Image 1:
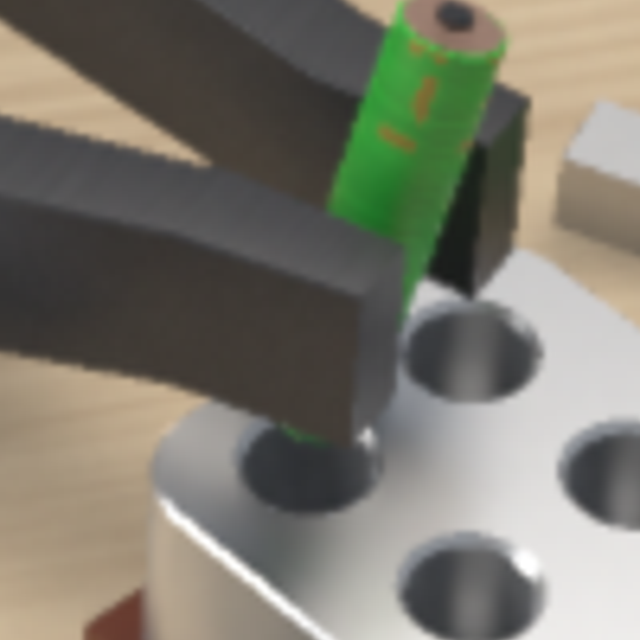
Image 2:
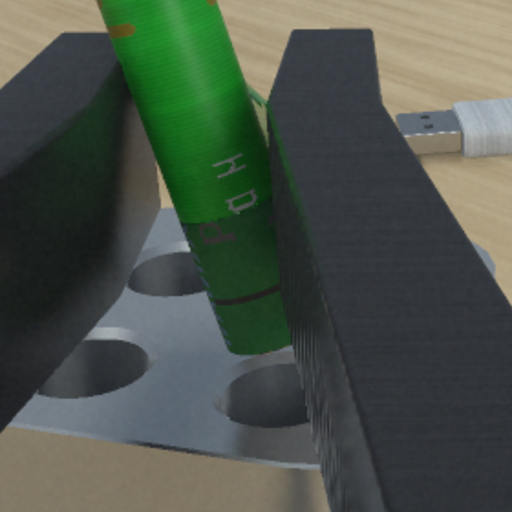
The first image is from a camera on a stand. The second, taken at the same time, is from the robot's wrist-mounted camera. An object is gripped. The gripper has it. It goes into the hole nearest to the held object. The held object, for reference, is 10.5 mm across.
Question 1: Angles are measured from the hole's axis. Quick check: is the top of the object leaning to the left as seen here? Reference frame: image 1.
No.
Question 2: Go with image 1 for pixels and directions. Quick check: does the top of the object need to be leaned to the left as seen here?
Yes.
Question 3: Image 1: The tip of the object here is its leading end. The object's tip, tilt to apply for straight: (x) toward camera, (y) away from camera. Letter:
y
